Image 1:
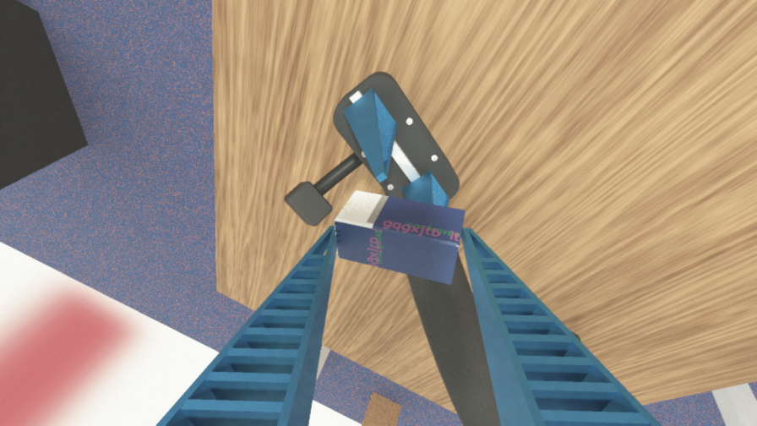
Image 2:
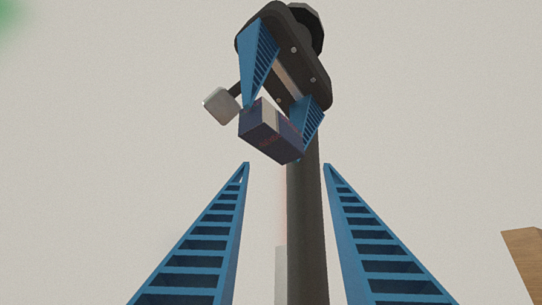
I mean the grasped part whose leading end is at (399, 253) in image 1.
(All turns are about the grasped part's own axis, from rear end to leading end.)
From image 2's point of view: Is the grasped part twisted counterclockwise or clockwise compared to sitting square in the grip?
Counterclockwise
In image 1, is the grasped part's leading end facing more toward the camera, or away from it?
Away
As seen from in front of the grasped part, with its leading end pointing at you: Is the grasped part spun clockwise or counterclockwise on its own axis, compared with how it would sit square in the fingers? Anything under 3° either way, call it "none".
Counterclockwise
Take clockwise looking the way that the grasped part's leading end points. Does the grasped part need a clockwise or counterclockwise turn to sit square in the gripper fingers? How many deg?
Counterclockwise, 17°
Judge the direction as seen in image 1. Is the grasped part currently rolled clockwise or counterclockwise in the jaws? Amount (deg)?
Clockwise, 17°
